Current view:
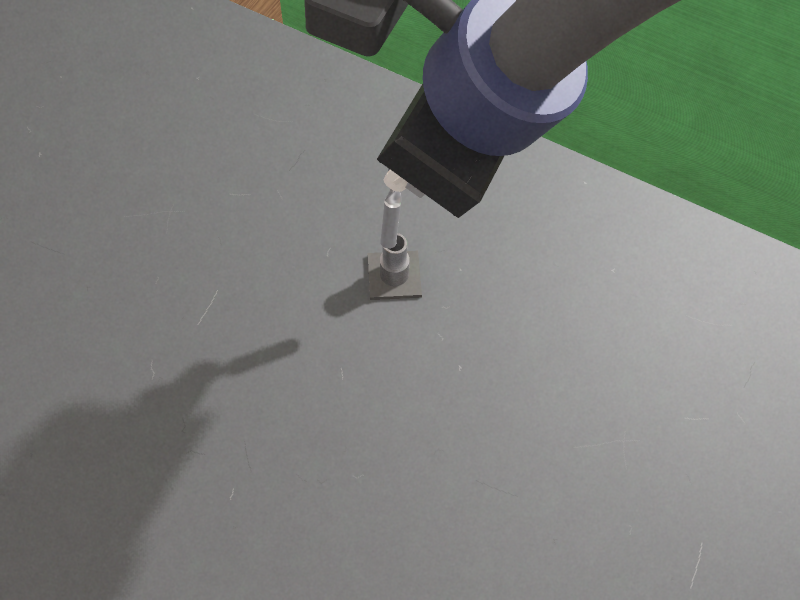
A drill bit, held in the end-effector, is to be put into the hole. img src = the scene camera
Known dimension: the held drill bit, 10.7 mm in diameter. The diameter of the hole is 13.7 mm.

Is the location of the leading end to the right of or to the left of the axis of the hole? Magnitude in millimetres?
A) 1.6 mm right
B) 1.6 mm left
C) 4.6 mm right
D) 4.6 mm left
D
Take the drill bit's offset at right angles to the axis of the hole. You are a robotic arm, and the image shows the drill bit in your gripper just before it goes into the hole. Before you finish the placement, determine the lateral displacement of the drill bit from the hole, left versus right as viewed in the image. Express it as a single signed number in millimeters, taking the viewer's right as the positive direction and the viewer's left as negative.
-4.6 mm
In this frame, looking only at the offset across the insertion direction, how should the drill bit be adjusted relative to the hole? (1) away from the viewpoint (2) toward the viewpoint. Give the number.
1
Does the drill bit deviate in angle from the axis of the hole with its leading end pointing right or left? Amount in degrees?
left, 4 degrees
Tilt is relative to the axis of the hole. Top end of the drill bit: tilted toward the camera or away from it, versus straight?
Away
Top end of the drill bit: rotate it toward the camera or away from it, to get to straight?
Toward
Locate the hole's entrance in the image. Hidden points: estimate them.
(394, 243)
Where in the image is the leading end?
(388, 243)
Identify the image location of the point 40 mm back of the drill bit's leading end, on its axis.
(393, 200)
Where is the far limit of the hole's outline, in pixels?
(395, 234)
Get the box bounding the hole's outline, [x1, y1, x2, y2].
[385, 234, 404, 251]
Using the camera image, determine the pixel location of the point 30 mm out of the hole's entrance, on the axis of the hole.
(395, 219)
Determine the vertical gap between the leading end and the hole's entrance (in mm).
24.7 mm
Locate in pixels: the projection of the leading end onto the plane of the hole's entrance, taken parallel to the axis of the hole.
(388, 262)
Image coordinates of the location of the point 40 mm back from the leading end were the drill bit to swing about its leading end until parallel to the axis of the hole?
(388, 210)
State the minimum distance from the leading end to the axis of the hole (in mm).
16.7 mm
